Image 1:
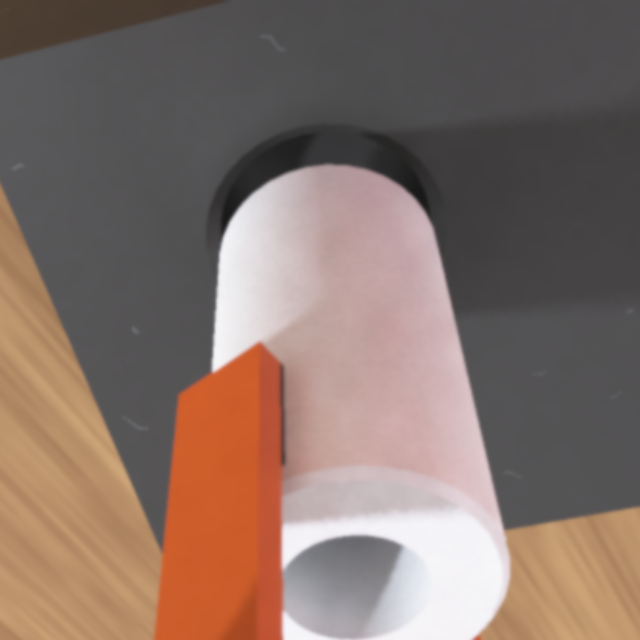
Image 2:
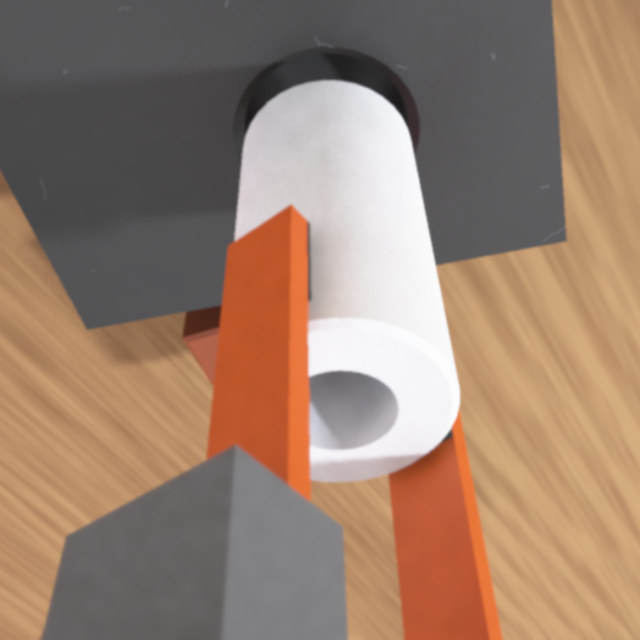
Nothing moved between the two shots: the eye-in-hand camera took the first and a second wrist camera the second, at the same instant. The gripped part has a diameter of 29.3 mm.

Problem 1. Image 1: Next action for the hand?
It's lined up and straight, so push it straight in.
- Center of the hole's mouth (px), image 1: [326, 238]
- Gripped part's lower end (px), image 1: [328, 265]
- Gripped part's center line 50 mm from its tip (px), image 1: [349, 523]
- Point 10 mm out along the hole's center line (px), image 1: [329, 275]
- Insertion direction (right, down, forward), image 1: [-0.01, -0.64, 0.77]
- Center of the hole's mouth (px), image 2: [326, 135]
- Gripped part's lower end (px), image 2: [327, 157]
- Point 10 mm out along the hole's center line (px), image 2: [327, 164]
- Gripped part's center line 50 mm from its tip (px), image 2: [337, 360]
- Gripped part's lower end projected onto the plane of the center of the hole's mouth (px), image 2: [326, 135]
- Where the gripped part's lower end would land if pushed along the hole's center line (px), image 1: [326, 237]
